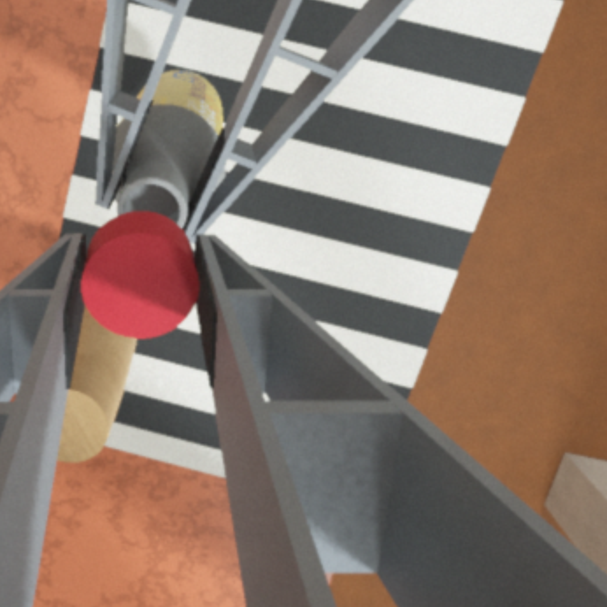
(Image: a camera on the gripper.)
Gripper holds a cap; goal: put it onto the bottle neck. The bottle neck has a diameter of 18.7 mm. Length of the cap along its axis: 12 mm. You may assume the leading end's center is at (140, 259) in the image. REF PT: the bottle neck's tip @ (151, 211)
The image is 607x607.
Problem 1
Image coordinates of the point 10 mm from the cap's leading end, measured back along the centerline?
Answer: (140, 282)
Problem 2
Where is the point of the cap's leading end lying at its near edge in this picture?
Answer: (153, 211)
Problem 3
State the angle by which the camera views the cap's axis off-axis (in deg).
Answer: 28
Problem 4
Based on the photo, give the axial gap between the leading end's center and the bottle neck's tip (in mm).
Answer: 21.2
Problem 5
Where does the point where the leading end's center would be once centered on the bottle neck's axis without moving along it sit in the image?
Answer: (141, 247)
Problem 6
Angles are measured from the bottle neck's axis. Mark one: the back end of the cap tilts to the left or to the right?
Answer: right
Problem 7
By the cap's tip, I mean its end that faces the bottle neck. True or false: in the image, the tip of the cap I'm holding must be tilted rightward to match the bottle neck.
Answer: True
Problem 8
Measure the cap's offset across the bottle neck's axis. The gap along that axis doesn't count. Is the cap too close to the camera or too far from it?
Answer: Too far
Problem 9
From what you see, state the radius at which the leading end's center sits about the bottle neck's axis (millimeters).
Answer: 3.0
